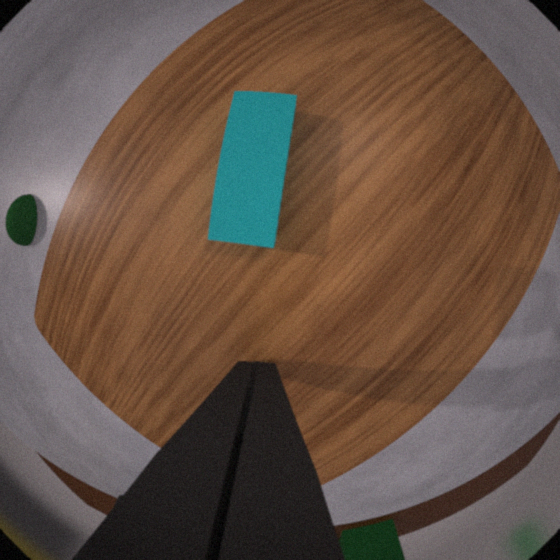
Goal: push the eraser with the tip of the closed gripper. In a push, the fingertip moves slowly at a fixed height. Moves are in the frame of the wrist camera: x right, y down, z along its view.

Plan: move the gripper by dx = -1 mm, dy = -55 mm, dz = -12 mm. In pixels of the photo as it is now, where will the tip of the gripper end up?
(250, 234)

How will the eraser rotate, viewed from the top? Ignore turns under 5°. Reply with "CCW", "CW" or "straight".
straight
